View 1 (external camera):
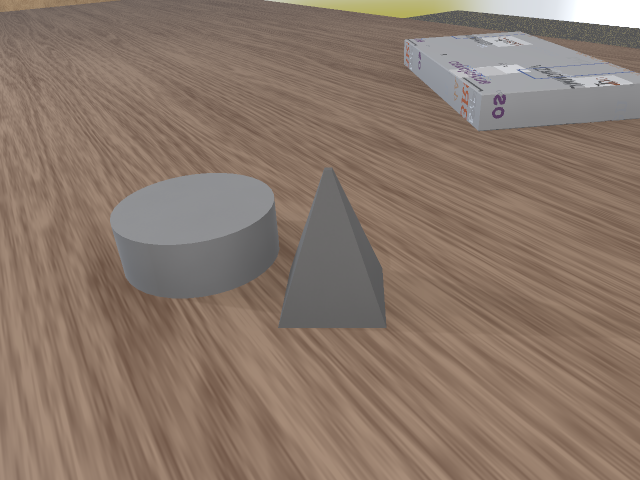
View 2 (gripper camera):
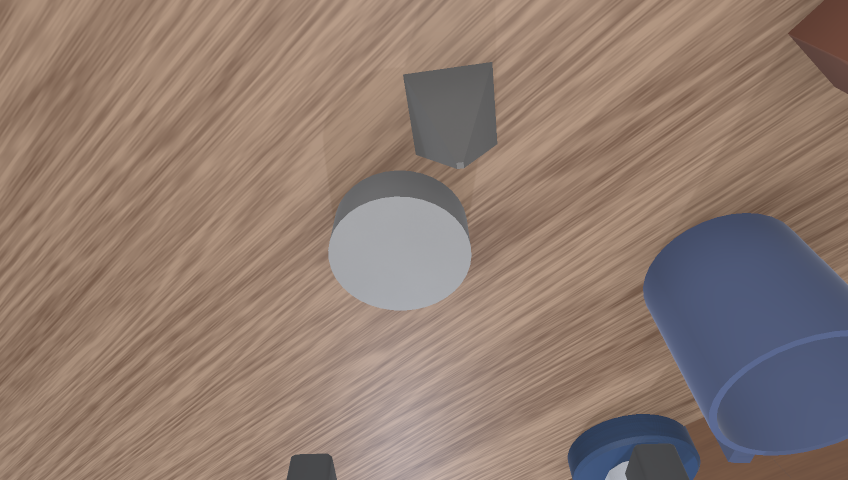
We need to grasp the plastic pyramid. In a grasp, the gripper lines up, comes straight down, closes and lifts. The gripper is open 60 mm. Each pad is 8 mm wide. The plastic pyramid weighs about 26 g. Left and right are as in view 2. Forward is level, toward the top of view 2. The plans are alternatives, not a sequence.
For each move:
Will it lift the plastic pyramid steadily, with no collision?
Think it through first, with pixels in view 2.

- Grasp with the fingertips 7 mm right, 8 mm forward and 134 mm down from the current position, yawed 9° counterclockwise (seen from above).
Open fingertips: (393, 155) and (541, 129)
Their height above the table: 34 mm
Way in: clear.
The fingers overlap it by 19 mm from their tips.
Width at the pads: 15 mm
Once gripped, the pads press on it about 20° from head-on.
Weight: about 26 g
Center of mass: (454, 123), 1 mm horizontally from the middle of where it's gripped
The pads can hold that.
Answer: Yes.

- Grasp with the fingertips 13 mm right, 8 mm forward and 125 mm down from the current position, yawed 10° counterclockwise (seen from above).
Open fingertips: (406, 168) and (560, 137)
Their height above the table: 43 mm
Way in: clear.
The fingers overlap it by 10 mm from their tips.
Width at the pads: 8 mm
Once gripped, the pads press on it about 20° from head-on.
Weight: about 26 g
Center of mass: (454, 123), 1 mm horizontally from the middle of where it's gripped
The pads can hold that.
Answer: Yes.

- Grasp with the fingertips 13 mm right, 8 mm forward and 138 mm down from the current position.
Open fingertips: (405, 140) and (552, 136)
Their height above the table: 30 mm
Way in: clear.
The fingers overlap it by 23 mm from their tips.
Width at the pads: 18 mm
Once gripped, the pads press on it about 20° from head-on.
Weight: about 26 g
Center of mass: (454, 123), 0 mm horizontally from the middle of where it's gripped
The pads can hold that.
Answer: Yes.
